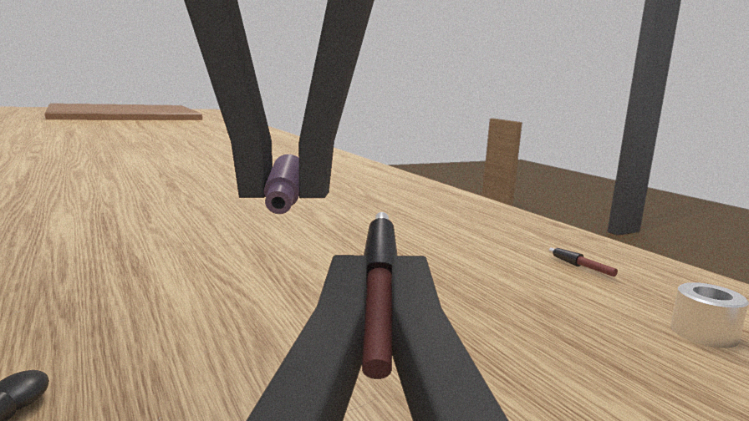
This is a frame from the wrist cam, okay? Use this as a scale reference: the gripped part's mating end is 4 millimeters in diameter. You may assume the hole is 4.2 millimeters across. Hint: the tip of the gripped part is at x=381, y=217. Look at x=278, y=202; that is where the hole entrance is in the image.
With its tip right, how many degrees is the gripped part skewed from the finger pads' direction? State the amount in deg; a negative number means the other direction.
1

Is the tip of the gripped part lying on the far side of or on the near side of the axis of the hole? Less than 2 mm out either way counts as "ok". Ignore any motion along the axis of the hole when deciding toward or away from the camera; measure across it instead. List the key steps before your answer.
Tip at x=381, y=217, hole at x=278, y=202
Gap along the axis ≈ 10.2 mm
Pushed straight in, it lands at x=381, y=200
Its miss has a component of 19.8 px to the near side
Scale that way ≈ 2.78 px/mm
Offset = 19.8 / 2.78 = 7.1 mm
=> near side

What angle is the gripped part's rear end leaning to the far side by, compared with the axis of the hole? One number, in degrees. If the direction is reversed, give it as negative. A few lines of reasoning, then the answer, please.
If it were straight, the gripped part would be seen about 31° from end-on
It's seen about 34° from end-on
Its rear end leans 34 - 31 = 3° to the far side, so its tip points to the near side
=> 3
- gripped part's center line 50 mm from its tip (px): x=377, y=347
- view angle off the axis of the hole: 32°
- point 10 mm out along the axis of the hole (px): x=272, y=219
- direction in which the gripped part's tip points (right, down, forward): [0.03, -0.56, 0.83]
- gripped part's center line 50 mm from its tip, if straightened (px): x=381, y=339
